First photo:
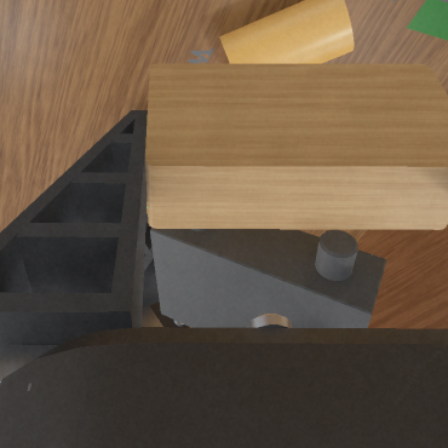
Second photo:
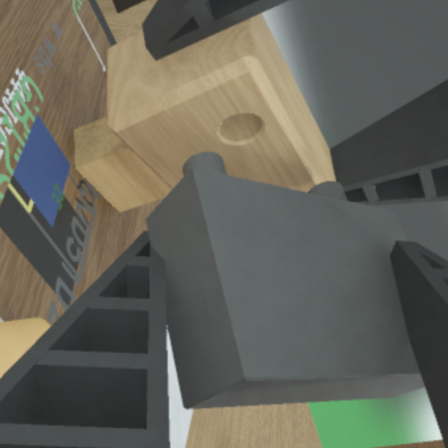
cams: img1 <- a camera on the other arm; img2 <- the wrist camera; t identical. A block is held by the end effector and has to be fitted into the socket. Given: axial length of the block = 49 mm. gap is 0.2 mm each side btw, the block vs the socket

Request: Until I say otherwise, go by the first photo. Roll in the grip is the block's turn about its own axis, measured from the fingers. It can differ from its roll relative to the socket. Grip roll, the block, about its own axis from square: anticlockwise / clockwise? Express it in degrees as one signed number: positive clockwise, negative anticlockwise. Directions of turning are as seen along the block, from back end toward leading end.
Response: 28

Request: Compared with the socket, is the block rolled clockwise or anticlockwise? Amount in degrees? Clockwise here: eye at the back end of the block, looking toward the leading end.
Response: Anticlockwise, 29°

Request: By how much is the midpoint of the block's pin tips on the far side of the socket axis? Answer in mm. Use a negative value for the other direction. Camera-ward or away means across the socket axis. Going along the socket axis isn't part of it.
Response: -3

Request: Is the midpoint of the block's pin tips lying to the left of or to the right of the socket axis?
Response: Left

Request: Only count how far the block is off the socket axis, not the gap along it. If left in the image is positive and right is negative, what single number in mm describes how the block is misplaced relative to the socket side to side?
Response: +5 mm

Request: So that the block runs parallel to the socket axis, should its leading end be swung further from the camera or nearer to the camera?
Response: Nearer

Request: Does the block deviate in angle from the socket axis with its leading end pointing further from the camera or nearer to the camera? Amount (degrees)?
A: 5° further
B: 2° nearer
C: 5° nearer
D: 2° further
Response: A
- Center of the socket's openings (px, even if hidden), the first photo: (292, 201)
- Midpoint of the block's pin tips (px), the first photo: (264, 217)
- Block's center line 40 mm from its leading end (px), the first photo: (257, 312)
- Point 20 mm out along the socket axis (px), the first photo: (278, 248)
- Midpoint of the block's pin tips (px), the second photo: (266, 177)
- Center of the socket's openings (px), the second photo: (270, 172)
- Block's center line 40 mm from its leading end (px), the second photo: (320, 346)
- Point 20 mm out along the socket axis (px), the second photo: (281, 247)
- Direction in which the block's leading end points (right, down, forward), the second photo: [-0.17, -0.90, 0.40]
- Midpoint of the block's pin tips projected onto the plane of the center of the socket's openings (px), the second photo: (264, 158)
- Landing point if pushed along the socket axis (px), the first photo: (267, 203)

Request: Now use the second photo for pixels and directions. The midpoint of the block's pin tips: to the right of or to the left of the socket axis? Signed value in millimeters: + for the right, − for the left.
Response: -1

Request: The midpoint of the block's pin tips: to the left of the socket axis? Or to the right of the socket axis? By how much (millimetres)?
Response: Left, 1 mm

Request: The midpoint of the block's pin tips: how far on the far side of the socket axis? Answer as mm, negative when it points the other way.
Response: -6

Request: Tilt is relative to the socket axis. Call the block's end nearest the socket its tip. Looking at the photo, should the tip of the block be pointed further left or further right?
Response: It should be pointed further right.
